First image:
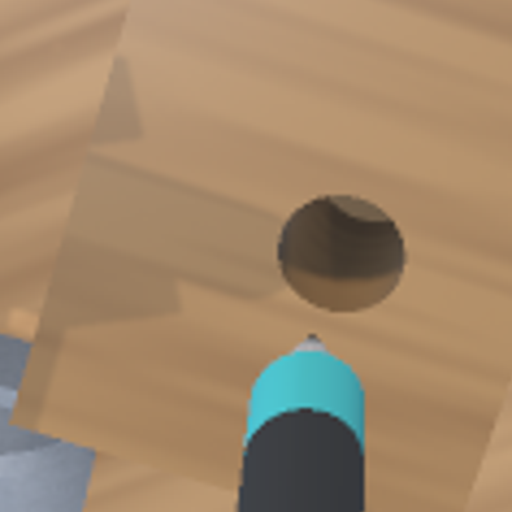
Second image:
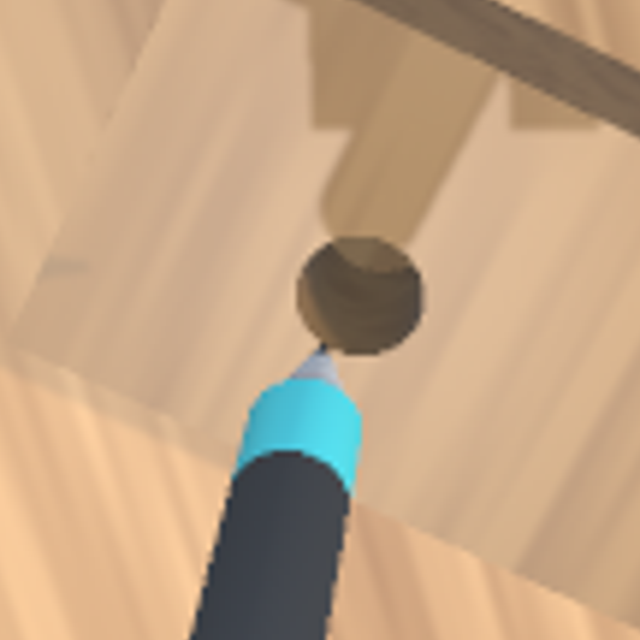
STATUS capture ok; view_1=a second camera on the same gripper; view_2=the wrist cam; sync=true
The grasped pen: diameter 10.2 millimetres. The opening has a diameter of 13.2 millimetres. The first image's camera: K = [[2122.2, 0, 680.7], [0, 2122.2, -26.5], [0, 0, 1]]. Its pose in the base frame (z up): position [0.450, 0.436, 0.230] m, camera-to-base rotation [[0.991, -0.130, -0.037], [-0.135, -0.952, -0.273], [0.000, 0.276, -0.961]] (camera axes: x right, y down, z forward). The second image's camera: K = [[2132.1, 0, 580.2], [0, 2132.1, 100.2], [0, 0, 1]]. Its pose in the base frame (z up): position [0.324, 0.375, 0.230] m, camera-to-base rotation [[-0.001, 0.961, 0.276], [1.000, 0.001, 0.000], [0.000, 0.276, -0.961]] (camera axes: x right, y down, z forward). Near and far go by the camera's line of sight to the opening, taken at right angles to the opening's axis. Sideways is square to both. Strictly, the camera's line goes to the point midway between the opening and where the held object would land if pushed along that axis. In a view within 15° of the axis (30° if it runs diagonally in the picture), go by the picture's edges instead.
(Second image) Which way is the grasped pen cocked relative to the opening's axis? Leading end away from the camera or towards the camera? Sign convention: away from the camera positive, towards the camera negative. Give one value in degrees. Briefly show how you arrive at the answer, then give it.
If it were straight, the grasped pen would be seen about 24° from end-on
It's seen about 31° from end-on
Its back end leans 31 - 24 = 7° away from the camera, so its leading end points towards the camera
Answer: -7
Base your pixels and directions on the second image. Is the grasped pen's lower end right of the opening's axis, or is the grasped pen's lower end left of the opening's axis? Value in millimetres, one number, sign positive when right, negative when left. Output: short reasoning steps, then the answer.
Leading end at (322, 349), opening at (360, 296)
Gap along the axis ≈ 15.7 mm
Pushed straight in, it lands at (340, 289)
Its miss has a component of 21.0 px left
Scale that way ≈ 9.89 px/mm
Offset = 21.0 / 9.89 = 2.1 mm
Answer: -2.1
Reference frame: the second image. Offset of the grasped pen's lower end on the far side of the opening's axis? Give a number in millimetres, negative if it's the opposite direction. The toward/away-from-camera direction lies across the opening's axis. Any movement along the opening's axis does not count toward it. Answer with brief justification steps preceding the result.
The second image: leading end at (322, 349), opening at (360, 296)
The first image: leading end at (312, 339), opening at (341, 254)
Let g be the gap along the axis, d the offset away from the second image's camera, and s the offset to the right in the second image
s ≈ -2.1 mm
In the second image it looks 5.7 mm out along the axis: 0.37 g + 0.93 d + 0.01 s = 5.7
In the first image it looks 8.6 mm out along the axis: 0.42 g - 0.2 d - 0.88 s = 8.6
Solving: g = 16.0 mm, d = -0.2 mm
Answer: -0.2
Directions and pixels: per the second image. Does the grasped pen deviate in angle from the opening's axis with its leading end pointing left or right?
Left
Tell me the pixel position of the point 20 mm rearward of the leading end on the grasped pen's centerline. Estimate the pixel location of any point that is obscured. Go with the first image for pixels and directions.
(305, 436)
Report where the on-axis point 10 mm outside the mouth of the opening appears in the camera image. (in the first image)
(326, 295)
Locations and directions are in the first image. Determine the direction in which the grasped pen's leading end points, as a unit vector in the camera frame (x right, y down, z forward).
[-0.14, -0.26, 0.96]
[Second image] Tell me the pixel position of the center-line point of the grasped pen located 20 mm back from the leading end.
(296, 468)
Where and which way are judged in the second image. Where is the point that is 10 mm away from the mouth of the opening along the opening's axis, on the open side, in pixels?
(350, 334)
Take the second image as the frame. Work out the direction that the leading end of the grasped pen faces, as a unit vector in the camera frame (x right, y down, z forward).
[0.00, -0.41, 0.91]
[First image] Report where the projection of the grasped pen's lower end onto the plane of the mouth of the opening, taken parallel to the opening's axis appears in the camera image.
(337, 272)
